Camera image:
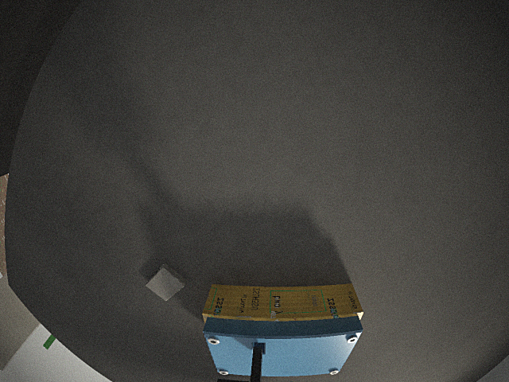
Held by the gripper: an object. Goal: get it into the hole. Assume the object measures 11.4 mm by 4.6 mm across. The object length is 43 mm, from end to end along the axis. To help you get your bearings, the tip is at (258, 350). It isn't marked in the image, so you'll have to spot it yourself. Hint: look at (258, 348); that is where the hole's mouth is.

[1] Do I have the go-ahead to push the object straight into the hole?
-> Yes. It's lined up and straight, so guide it straight in.
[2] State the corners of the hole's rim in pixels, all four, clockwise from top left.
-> (252, 342), (264, 343), (264, 354), (253, 353)
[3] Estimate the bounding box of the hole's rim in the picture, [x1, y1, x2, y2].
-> [252, 342, 264, 354]
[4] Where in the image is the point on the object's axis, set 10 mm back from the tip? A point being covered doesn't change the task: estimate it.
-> (257, 365)
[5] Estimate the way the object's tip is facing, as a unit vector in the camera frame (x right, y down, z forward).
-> [0.07, -0.32, 0.94]
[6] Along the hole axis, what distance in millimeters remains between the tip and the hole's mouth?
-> 2 mm
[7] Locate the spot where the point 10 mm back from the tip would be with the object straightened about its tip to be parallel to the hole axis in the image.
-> (256, 365)
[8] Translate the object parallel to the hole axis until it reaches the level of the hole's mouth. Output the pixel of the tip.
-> (258, 348)
